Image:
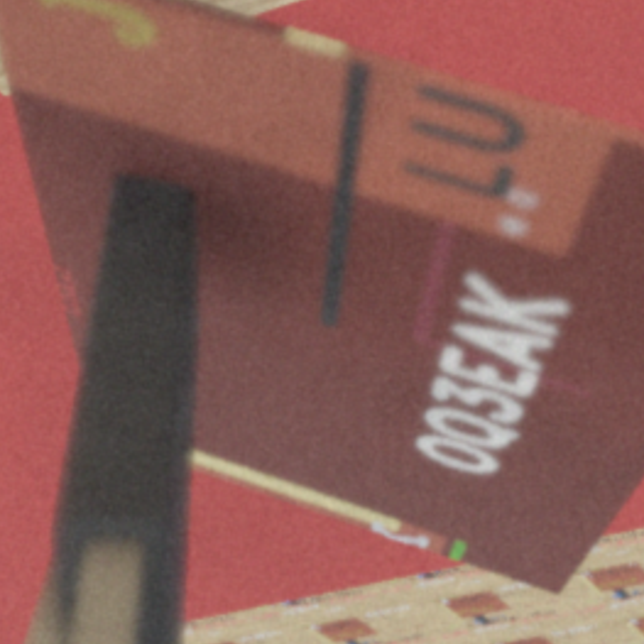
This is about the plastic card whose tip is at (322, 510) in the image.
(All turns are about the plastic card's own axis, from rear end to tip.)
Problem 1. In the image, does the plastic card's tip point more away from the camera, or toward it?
Away

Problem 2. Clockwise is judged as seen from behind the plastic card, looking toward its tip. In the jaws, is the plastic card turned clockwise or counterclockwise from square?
Clockwise

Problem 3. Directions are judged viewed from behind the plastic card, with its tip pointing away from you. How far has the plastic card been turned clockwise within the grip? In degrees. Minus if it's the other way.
20
